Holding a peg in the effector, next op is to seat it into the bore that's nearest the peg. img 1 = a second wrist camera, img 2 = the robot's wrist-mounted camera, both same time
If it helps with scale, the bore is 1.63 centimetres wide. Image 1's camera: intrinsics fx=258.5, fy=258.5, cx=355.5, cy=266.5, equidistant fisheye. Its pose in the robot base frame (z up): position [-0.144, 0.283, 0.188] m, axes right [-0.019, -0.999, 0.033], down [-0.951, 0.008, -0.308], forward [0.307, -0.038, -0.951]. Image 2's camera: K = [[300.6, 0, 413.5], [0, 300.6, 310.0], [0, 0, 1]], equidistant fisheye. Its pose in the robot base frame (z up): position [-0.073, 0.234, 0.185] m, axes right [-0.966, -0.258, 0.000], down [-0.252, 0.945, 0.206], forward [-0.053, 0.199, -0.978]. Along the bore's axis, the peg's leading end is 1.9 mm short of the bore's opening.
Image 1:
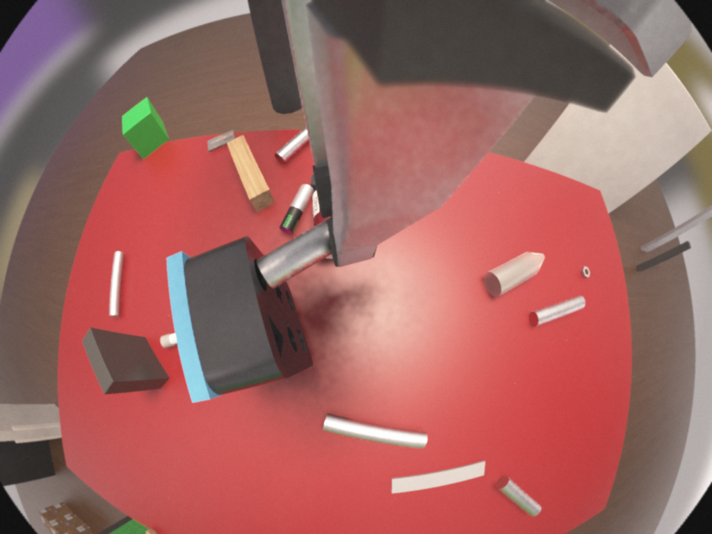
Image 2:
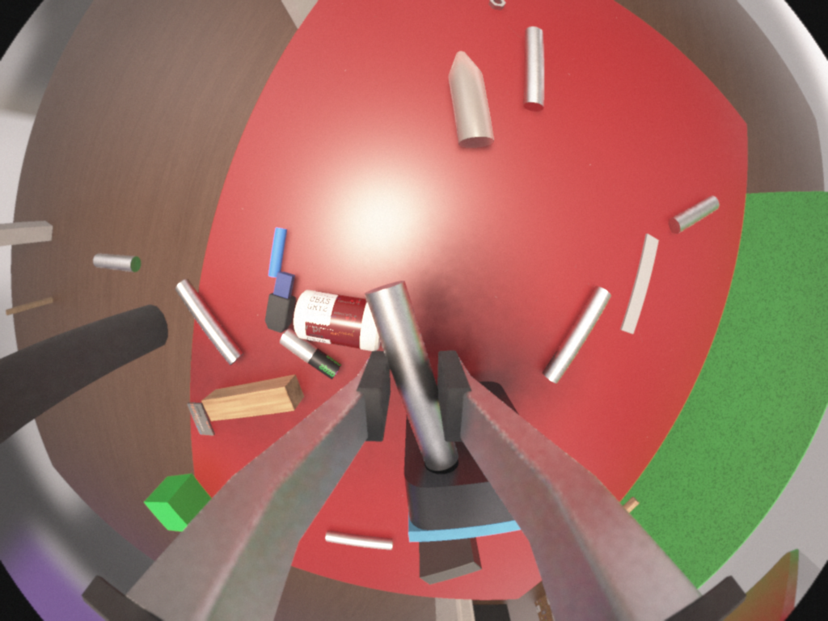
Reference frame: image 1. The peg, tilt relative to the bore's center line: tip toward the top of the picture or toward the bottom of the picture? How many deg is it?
12 deg down
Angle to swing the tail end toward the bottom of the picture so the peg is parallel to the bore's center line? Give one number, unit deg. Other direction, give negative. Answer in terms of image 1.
12
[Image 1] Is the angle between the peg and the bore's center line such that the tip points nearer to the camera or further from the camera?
nearer
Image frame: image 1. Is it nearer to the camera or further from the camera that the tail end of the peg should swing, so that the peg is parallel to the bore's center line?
nearer
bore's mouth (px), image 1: (260, 274)
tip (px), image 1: (265, 274)
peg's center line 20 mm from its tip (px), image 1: (300, 253)
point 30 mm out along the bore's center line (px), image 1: (320, 255)
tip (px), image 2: (441, 458)
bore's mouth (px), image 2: (441, 462)
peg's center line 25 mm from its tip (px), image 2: (427, 417)
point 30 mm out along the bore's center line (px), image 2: (440, 410)
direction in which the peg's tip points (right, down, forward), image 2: [0.29, 0.94, 0.20]
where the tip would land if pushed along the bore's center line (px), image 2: (441, 461)
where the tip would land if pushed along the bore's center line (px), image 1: (261, 275)
